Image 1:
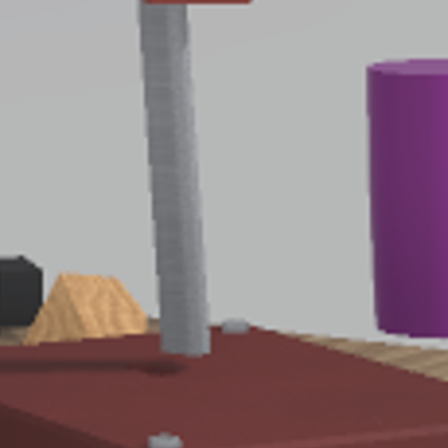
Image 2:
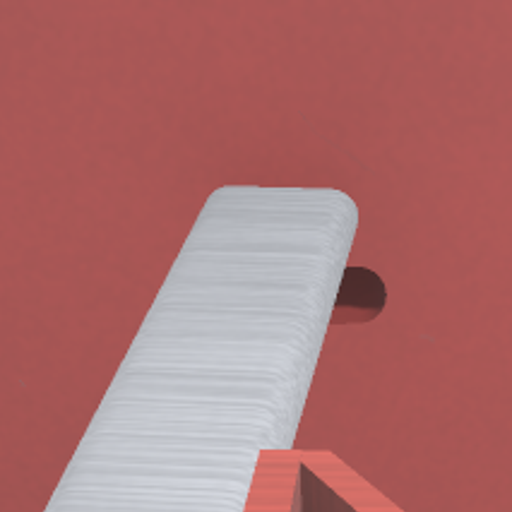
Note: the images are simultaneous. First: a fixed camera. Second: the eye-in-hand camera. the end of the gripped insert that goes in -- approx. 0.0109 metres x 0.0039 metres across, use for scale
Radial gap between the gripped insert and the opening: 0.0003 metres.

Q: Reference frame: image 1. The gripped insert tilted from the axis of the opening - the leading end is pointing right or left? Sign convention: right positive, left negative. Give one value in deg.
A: +3.8

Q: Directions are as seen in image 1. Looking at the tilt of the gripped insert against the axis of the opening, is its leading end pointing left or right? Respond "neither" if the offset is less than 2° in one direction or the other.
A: Right

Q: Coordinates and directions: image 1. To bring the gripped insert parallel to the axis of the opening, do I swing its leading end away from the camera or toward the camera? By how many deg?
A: 3.6° away

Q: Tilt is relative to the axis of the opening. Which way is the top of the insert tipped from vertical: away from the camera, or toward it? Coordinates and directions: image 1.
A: away

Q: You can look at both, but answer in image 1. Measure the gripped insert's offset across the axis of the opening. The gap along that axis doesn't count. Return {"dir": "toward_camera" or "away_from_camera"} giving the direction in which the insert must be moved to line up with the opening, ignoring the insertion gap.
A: {"dir": "toward_camera"}

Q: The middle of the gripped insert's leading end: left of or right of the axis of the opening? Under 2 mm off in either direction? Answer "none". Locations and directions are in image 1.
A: Right
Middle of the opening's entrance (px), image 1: x=151, y=369
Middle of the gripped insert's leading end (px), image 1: x=186, y=351
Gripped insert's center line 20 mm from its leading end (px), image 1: x=176, y=216
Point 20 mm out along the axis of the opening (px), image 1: x=150, y=233
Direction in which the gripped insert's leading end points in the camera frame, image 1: [0.07, 1.00, 0.03]
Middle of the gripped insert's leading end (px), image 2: x=281, y=214
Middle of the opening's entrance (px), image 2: x=308, y=296
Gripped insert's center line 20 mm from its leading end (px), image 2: x=231, y=335
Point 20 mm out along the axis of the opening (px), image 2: x=292, y=416
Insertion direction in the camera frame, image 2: [0.01, -0.55, 0.83]
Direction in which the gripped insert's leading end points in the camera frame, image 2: [0.10, -0.57, 0.81]
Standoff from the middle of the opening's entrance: 1.8 mm
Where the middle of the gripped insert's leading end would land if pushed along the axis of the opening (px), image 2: x=283, y=205
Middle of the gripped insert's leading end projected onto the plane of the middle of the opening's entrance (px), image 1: x=186, y=364

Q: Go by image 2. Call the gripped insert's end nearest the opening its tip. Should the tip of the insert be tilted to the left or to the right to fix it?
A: The tip should be tilted to the left.
